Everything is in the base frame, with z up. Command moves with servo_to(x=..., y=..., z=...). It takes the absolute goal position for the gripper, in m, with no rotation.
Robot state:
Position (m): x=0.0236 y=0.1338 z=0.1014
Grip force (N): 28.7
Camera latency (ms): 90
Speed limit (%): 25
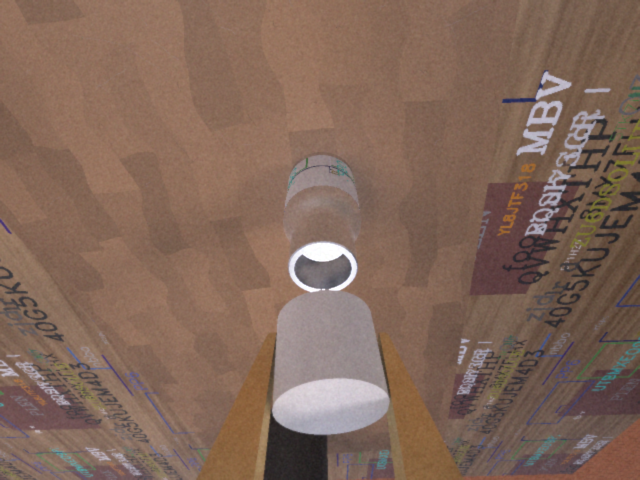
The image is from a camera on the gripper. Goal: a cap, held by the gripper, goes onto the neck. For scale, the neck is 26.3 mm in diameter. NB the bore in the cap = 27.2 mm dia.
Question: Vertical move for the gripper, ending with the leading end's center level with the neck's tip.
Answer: servo_to(x=0.0236, y=0.1338, z=0.0780)

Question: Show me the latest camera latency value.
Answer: 90 ms

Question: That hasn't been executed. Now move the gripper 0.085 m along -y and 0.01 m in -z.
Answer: servo_to(x=0.0236, y=0.0488, z=0.0914)
